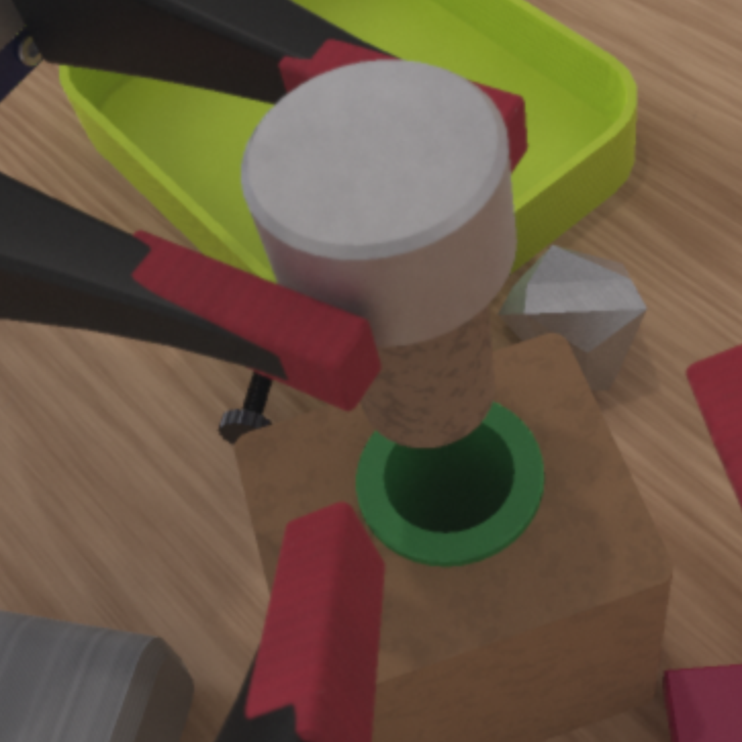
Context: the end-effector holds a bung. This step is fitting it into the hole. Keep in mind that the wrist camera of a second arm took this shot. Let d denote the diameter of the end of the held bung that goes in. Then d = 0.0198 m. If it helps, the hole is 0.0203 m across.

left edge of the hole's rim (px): (384, 487)

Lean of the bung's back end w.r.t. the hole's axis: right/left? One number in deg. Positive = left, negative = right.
0.0
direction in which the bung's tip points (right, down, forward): [0.11, 0.54, 0.84]
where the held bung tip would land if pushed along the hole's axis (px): (447, 473)
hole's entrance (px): (448, 472)
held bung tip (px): (427, 389)
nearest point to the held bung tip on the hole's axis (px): (429, 388)
